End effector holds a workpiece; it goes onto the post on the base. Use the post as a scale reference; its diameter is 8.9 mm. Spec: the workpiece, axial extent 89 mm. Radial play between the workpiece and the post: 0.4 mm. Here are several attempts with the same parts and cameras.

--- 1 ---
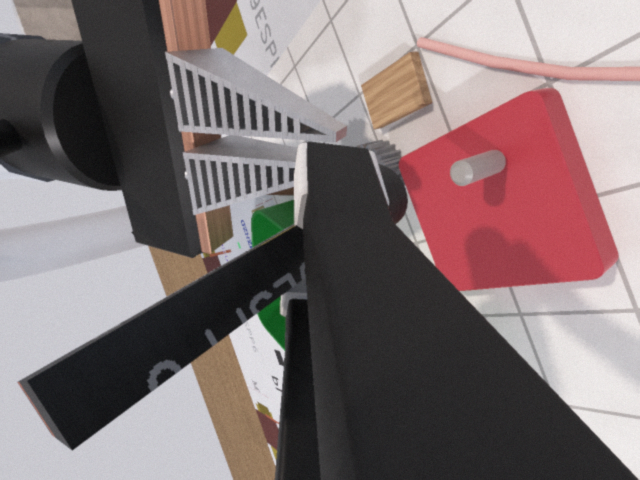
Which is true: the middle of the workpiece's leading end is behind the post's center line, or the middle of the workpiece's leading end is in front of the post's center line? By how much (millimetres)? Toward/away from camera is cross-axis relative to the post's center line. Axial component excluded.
Behind, 1.0 mm

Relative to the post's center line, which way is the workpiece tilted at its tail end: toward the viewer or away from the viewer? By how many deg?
Toward, 11°
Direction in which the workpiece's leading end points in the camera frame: [0.61, -0.40, 0.69]
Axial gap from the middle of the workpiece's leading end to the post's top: 38.1 mm

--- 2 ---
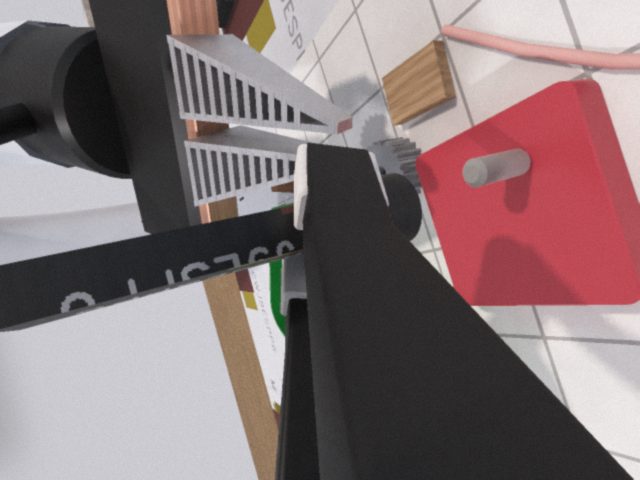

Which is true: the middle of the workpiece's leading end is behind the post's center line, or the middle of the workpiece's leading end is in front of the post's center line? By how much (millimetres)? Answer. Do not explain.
Behind, 2.5 mm

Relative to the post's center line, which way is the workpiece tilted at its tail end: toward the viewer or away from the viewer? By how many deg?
Away, 1°
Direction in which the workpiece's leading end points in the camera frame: [0.87, -0.22, 0.45]
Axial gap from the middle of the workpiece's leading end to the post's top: 29.0 mm

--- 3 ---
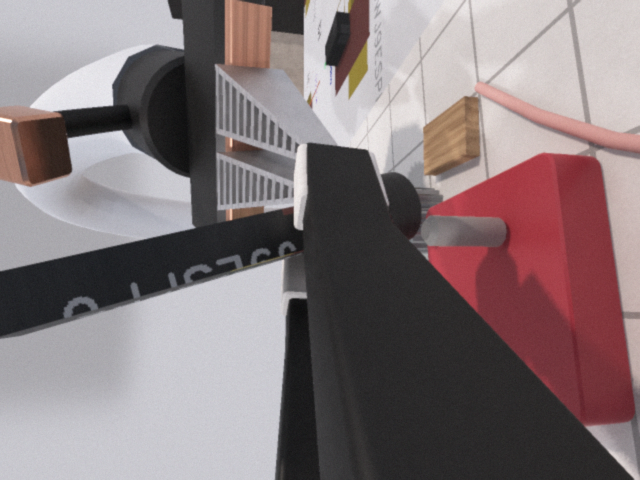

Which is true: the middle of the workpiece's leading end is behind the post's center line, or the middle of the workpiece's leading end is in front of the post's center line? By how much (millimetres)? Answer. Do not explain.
In front, 2.8 mm

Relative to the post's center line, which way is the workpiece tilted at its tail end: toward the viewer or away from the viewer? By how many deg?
Toward, 17°
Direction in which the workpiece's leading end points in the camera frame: [0.86, -0.24, 0.46]
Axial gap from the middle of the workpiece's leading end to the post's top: 10.3 mm
